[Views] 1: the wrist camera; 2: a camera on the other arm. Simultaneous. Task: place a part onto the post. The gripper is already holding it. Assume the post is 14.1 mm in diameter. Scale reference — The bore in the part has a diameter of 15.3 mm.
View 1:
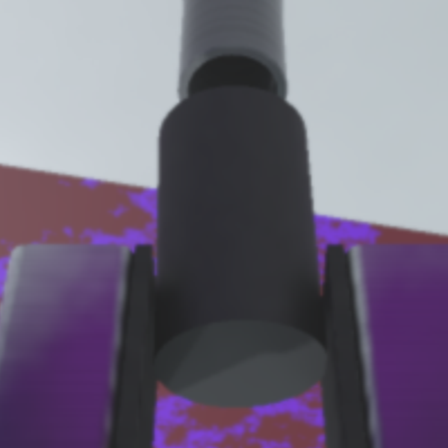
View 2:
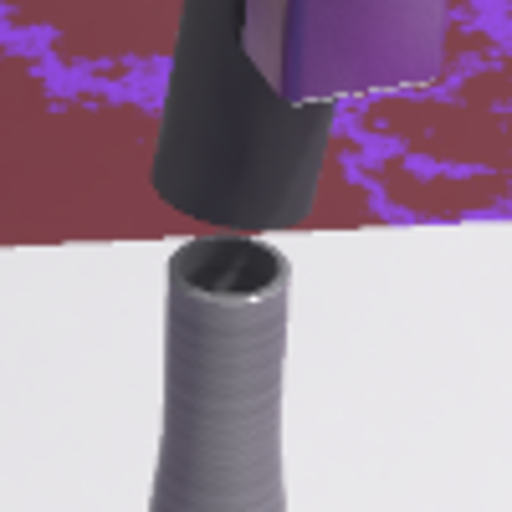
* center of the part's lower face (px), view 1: [232, 136]
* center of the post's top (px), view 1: [232, 92]
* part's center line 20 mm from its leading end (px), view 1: [237, 272]
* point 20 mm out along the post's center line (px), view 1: [232, 195]
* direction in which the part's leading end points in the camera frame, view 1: [-0.03, -0.78, 0.62]
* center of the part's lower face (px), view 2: [231, 192]
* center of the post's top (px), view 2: [228, 266]
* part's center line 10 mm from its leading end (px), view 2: [249, 105]
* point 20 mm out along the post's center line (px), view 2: [236, 101]
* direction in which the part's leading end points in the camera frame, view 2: [-0.16, 0.74, 0.66]
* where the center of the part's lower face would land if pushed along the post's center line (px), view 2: [227, 266]
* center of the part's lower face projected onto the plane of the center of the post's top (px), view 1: [232, 91]

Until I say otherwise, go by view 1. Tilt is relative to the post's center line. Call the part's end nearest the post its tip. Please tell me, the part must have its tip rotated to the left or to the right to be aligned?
To the right.

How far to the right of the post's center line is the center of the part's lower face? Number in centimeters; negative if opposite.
0.00

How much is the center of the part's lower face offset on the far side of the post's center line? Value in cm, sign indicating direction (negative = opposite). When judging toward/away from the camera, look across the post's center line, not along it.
-0.01

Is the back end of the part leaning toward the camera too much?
No

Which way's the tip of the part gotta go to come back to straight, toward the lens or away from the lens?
Away

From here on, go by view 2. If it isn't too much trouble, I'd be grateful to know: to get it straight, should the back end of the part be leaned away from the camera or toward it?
Toward

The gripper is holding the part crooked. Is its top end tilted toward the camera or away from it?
away
